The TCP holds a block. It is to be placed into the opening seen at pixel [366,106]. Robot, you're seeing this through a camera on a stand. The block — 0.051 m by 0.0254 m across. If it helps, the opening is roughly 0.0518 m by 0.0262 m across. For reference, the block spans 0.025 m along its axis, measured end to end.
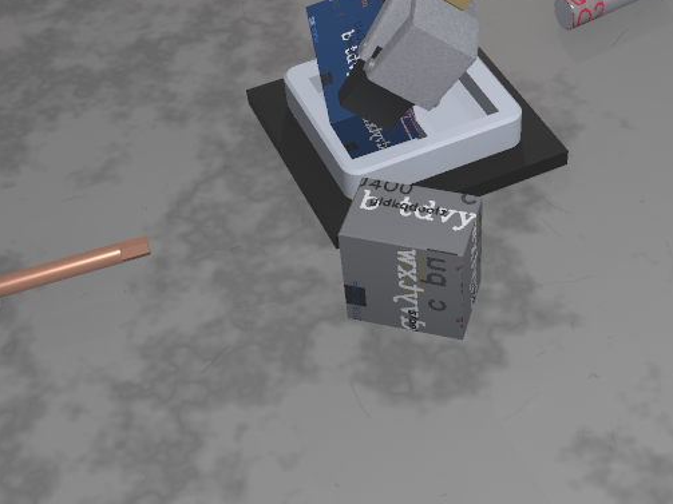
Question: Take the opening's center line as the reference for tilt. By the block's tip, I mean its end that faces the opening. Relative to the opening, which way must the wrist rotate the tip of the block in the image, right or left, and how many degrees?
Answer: Left, 14 degrees

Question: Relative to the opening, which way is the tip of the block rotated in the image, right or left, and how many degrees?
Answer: Right, 14 degrees

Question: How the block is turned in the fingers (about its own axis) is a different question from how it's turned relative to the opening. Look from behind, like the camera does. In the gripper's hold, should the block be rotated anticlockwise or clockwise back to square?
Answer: It should be rotated anticlockwise by 6 degrees.
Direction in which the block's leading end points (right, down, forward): [0.27, 0.39, 0.88]

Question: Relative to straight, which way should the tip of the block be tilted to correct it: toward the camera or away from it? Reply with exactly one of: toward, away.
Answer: toward

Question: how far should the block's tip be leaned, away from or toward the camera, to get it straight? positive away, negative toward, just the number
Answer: -16°
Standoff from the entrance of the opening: 16.3 mm
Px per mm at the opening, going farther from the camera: 1.7

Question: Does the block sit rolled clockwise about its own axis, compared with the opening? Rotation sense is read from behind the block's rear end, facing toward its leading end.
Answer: Yes

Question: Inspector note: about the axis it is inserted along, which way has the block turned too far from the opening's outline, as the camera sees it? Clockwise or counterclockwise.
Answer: clockwise
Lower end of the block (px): (372, 90)

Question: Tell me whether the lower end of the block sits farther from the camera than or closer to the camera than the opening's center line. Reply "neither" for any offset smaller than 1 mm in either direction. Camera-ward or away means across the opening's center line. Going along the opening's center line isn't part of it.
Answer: Closer

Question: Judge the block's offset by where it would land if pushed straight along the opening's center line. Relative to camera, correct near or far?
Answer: Far

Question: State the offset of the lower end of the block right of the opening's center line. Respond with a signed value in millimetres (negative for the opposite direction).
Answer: 2.8
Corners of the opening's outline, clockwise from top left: (308, 78), (369, 57), (428, 136), (362, 159)

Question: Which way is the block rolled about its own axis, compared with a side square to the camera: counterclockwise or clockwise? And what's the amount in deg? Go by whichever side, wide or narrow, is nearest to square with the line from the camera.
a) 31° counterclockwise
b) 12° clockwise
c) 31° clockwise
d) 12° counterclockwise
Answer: b
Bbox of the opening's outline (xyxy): [308, 57, 428, 159]
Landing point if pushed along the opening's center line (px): (375, 125)
